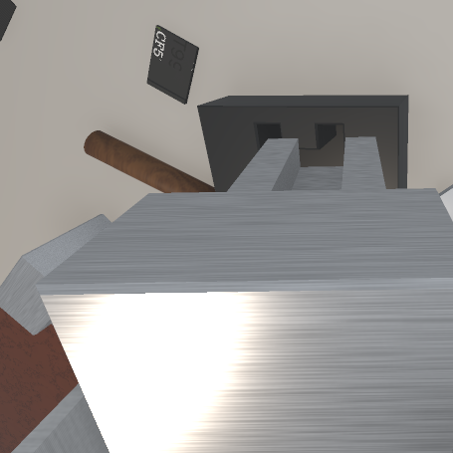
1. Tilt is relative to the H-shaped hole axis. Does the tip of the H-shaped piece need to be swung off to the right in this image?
Yes.
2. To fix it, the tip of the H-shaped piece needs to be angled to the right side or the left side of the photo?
It needs to be angled to the right side.
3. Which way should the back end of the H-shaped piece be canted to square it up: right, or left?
It should be canted left.
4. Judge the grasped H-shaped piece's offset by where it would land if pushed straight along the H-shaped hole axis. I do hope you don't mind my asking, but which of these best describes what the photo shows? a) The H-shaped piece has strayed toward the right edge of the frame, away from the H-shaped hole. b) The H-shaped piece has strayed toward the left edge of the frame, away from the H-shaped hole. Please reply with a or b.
a
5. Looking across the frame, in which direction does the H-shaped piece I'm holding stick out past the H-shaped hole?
To the right.
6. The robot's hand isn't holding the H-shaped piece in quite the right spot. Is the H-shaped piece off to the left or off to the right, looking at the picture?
It's off to the right.
